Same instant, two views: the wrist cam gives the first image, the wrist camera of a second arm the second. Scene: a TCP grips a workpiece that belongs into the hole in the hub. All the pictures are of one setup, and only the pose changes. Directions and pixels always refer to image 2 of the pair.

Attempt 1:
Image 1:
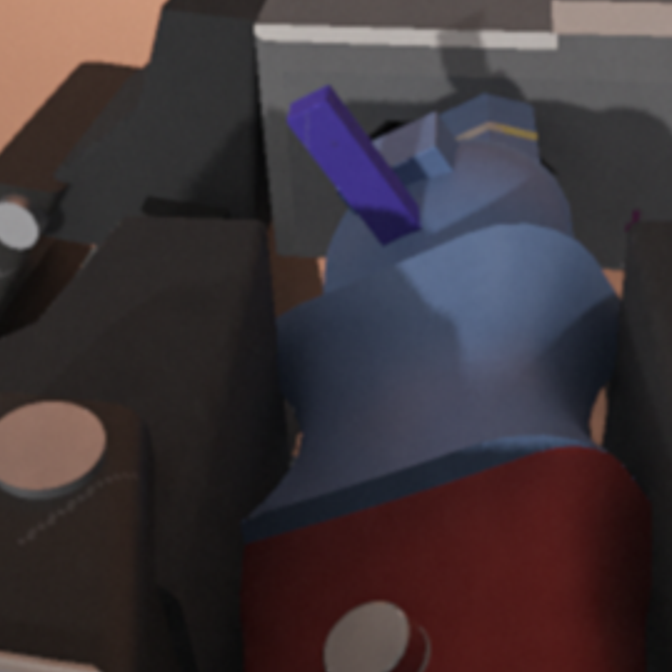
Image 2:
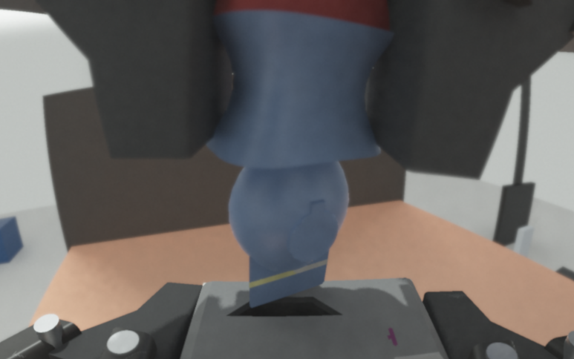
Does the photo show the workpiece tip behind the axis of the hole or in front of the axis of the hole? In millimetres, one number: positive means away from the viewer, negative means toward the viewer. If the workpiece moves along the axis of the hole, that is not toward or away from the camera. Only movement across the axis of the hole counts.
2.4
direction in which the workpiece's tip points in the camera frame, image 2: [-0.08, 0.87, 0.48]

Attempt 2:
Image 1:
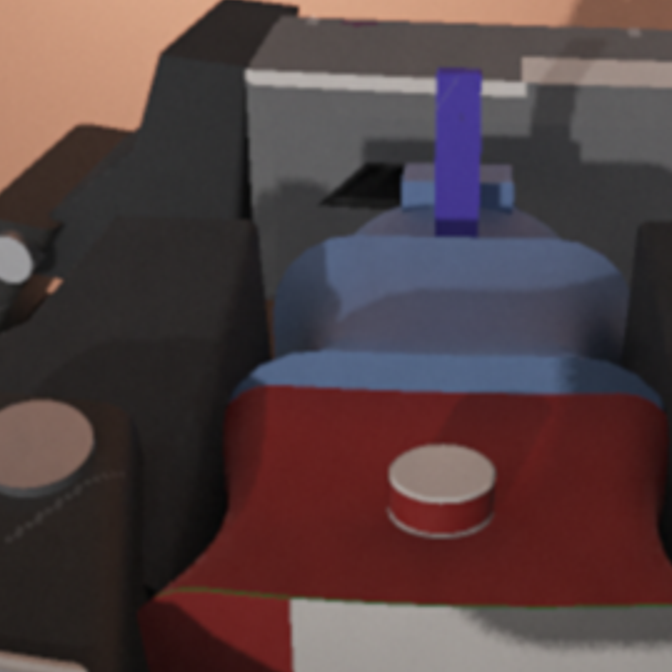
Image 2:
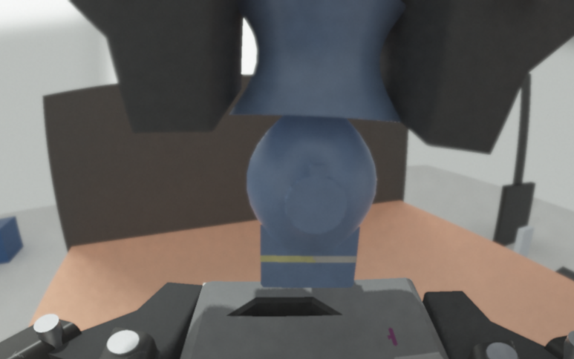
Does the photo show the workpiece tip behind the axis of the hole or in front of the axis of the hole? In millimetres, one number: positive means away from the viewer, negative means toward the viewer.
0.2
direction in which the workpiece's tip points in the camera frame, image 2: [-0.04, 0.95, 0.31]

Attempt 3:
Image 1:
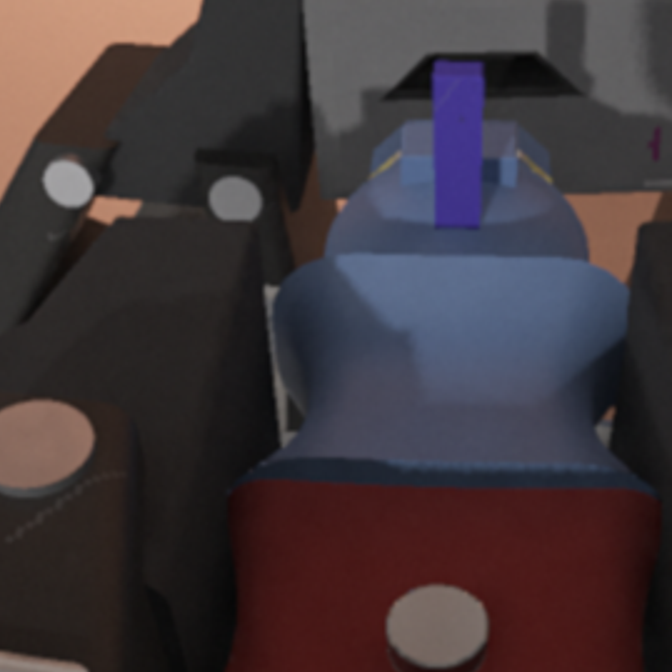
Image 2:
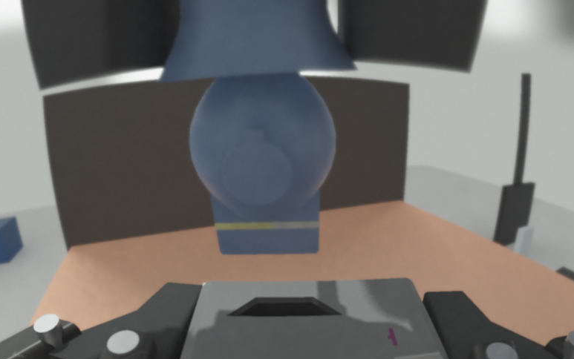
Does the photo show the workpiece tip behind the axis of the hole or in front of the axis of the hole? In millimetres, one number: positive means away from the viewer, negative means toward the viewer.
0.5
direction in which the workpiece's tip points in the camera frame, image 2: [0.02, 0.87, 0.50]

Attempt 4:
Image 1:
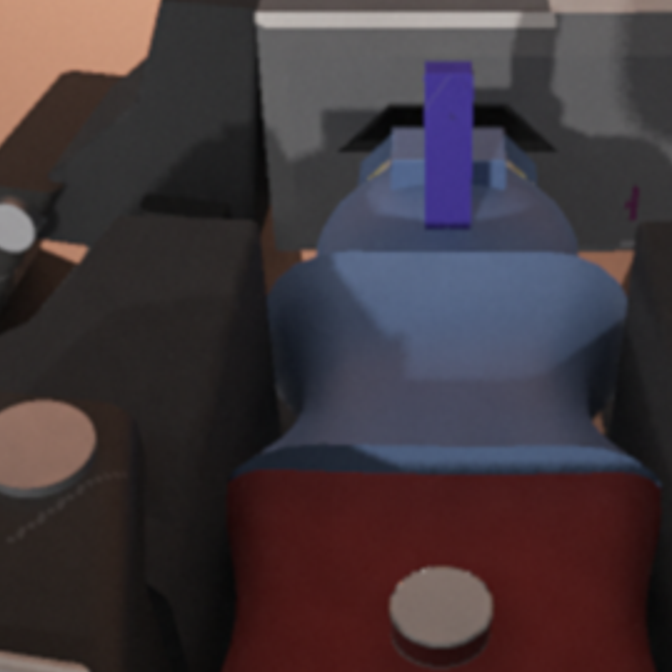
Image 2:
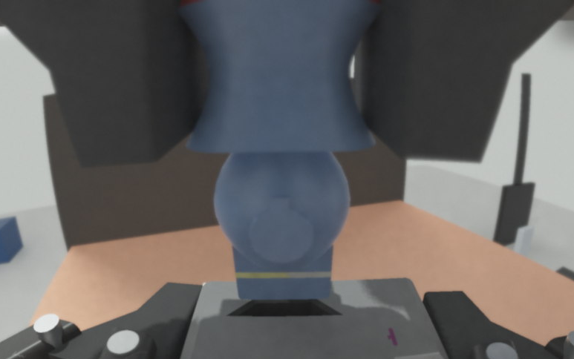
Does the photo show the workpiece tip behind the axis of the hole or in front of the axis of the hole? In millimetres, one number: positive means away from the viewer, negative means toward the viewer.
0.0
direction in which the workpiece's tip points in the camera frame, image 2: [0.00, 0.89, 0.46]

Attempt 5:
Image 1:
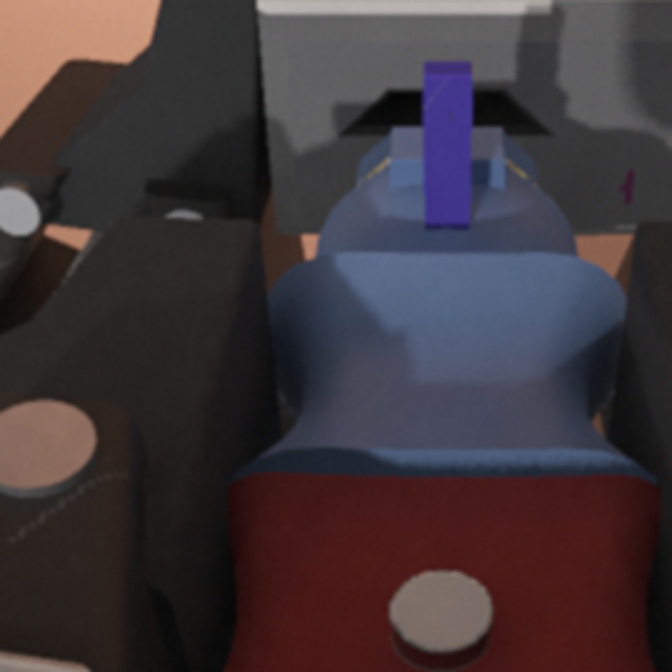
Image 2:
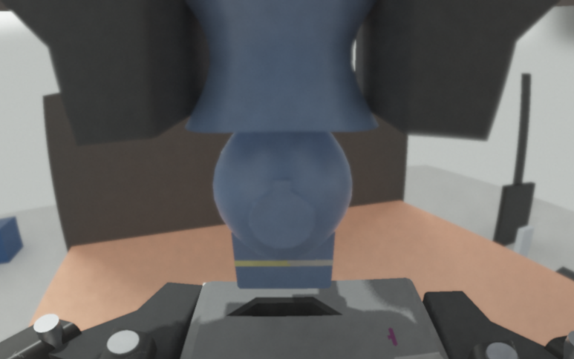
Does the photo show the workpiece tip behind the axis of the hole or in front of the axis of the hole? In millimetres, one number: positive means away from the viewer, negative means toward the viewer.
0.0
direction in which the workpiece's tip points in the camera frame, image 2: [-0.01, 0.88, 0.47]

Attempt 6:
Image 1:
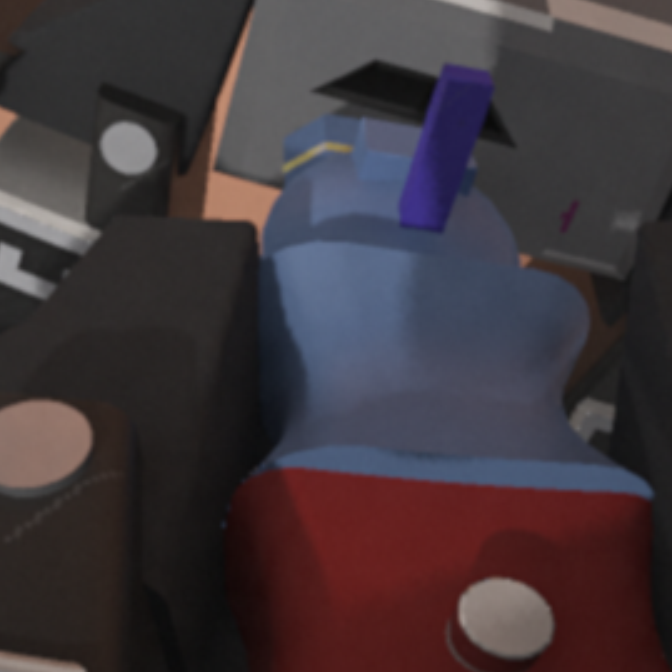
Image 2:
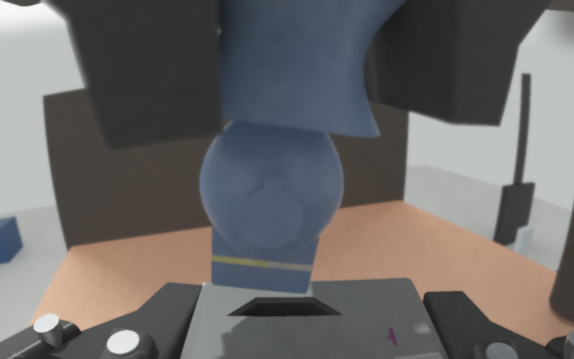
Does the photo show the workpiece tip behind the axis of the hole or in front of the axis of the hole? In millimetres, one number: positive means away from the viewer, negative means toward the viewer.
-1.1
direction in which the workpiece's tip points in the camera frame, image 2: [-0.15, 0.88, 0.45]
